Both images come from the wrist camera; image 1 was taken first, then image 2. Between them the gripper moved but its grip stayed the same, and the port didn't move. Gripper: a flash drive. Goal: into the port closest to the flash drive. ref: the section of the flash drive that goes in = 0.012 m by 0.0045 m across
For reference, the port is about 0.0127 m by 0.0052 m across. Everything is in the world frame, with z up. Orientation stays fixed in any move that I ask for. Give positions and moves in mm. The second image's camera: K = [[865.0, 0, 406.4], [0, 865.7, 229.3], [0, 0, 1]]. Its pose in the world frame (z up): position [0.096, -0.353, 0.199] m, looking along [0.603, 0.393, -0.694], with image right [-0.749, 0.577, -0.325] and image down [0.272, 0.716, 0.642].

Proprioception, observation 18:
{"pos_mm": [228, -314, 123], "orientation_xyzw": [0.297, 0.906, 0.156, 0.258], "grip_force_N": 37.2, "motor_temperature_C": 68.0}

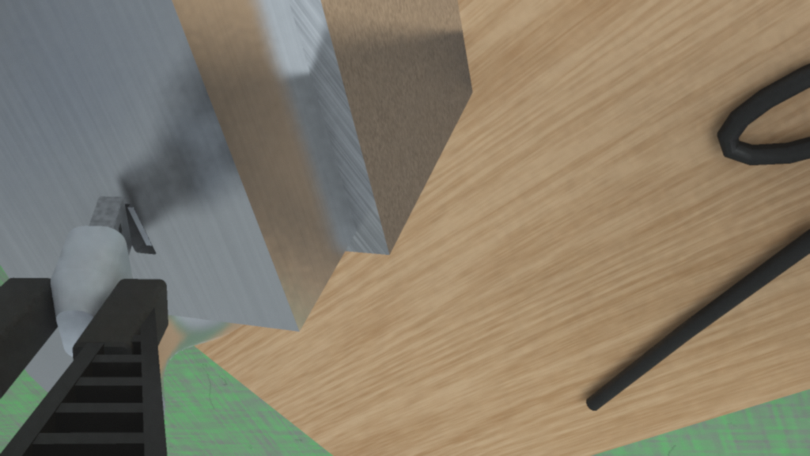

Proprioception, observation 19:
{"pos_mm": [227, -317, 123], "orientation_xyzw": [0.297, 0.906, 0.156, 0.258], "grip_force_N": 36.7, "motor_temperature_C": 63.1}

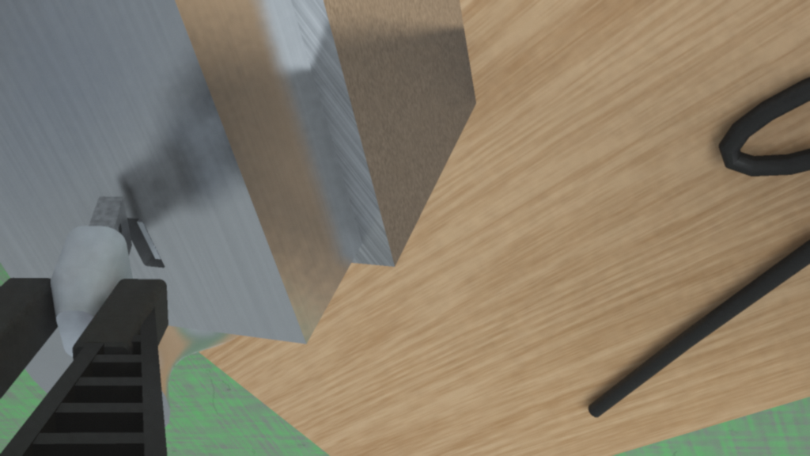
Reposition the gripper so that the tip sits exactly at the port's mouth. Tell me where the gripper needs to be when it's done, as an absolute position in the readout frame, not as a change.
[229, -310, 120]

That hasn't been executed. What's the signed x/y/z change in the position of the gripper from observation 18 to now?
[-1, -3, 0]
